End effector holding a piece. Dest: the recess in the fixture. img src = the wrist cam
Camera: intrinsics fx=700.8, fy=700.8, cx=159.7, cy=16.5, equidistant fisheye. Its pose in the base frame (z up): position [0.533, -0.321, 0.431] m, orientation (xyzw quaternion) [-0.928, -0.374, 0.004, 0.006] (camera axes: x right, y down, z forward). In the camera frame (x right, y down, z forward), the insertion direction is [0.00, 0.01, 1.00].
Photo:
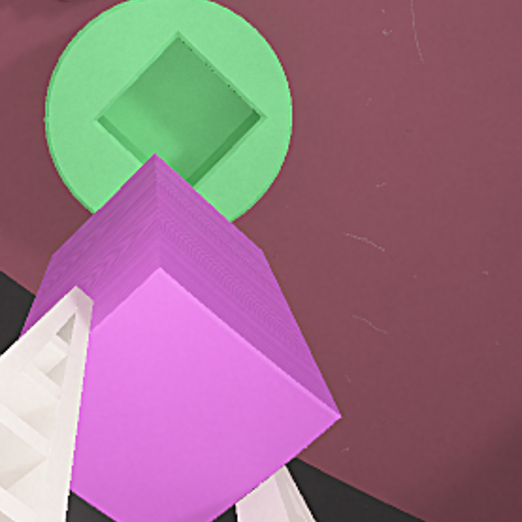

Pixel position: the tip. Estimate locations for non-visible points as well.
[157, 253]
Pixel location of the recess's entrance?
[179, 119]
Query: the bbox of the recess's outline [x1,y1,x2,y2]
[96, 36, 262, 200]
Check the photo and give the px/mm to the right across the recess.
2.9
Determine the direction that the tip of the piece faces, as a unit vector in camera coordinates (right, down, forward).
[-0.01, 0.00, 1.00]
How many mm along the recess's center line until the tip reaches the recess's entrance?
Hard to tell from nearly end-on: about 38 to 63 mm. A look from the side would help.
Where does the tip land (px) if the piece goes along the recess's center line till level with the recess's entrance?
[158, 200]
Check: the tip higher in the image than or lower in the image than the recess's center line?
lower
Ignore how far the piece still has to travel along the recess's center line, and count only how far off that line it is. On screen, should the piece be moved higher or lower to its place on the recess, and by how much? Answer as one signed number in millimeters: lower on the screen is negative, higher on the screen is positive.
+29 mm
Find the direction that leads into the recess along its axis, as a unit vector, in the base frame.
[0.00, 0.00, -1.00]
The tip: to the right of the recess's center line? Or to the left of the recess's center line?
left
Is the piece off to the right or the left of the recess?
It's off to the left.
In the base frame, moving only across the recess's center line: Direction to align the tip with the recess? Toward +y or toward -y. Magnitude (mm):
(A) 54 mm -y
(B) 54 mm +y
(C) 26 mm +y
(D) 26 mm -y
C
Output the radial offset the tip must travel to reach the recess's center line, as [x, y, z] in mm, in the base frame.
[-14.9, 26.1, 0.0]
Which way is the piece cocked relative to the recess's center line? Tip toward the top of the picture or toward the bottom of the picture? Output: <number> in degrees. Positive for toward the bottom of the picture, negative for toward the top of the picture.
-1
